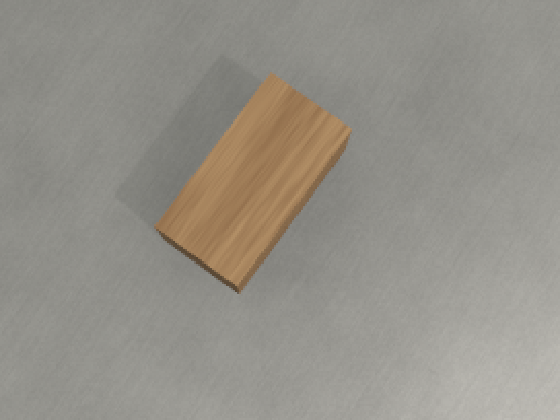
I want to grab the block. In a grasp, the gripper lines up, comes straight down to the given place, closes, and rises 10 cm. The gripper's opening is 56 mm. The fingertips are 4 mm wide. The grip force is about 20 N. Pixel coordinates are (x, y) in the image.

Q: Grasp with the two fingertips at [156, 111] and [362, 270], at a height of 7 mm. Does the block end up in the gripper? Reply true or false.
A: true
